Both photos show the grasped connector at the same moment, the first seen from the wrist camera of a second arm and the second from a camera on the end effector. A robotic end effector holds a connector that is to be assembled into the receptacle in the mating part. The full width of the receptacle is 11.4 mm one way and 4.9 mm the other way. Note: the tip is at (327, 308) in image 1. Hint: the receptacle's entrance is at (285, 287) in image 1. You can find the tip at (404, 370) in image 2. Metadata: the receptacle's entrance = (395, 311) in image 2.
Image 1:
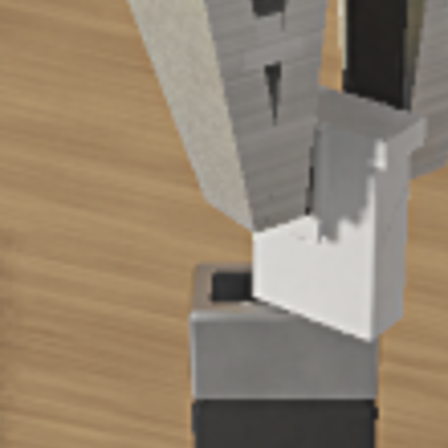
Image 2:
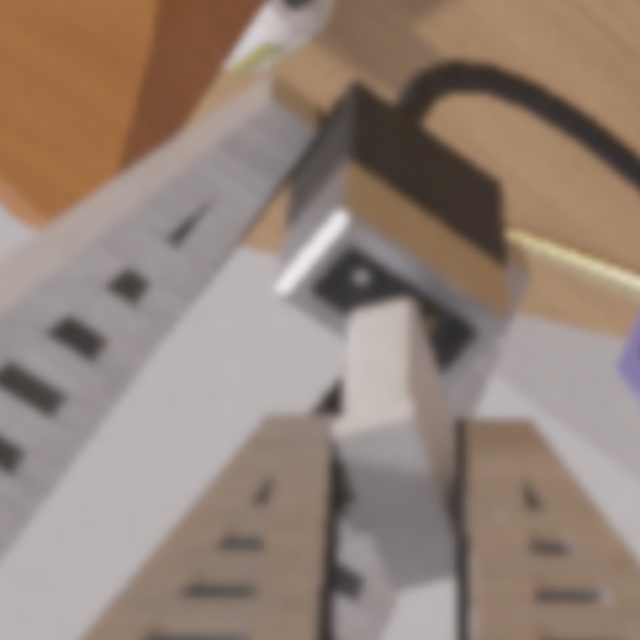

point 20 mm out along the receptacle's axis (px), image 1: (284, 43)
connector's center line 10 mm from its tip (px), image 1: (329, 190)
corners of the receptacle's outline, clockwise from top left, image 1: (212, 271), (358, 271), (359, 304), (209, 303)
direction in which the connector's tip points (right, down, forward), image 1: [0.00, 0.82, 0.57]
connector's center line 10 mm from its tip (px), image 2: (402, 449)
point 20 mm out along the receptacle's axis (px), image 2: (391, 475)
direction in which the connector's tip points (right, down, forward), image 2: [-0.02, -0.49, 0.87]
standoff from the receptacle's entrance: 0 mm
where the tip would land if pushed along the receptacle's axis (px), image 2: (404, 369)
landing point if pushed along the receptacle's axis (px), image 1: (327, 309)
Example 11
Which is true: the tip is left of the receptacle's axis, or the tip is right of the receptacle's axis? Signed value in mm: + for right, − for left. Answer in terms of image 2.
1
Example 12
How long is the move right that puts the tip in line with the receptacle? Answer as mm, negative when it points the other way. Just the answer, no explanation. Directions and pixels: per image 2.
-1
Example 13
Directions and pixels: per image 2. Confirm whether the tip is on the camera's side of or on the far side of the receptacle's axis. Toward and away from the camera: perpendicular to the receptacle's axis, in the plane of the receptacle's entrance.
far side
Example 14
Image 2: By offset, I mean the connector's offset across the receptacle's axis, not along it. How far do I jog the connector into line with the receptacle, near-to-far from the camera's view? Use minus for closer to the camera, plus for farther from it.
-5 mm
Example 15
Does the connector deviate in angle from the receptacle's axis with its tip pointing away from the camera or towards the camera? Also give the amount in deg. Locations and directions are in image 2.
0°
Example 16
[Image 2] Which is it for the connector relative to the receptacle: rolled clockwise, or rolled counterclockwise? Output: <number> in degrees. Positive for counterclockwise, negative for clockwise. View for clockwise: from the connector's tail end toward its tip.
-36
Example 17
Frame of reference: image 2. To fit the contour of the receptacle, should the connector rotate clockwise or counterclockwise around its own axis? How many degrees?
36° counterclockwise
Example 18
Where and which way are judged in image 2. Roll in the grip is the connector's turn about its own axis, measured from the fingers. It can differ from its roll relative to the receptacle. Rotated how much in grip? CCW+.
+18°
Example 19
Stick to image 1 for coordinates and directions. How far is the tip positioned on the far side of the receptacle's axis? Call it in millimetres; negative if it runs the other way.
-3
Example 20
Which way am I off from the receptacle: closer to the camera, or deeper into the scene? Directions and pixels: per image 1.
Closer to the camera.
